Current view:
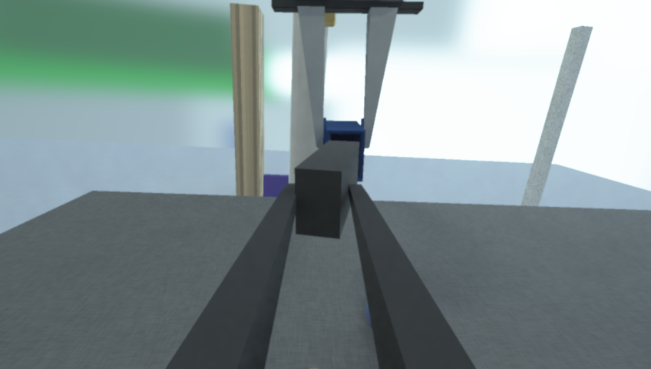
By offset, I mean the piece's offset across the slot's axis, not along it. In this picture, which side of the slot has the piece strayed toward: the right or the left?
It has strayed toward the left.

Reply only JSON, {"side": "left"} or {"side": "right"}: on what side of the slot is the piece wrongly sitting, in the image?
{"side": "left"}

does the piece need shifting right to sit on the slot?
yes

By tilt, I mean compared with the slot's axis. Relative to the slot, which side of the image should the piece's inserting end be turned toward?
Left

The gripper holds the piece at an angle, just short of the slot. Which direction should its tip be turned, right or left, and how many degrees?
Left, 12 degrees

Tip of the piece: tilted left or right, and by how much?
Right by 12°
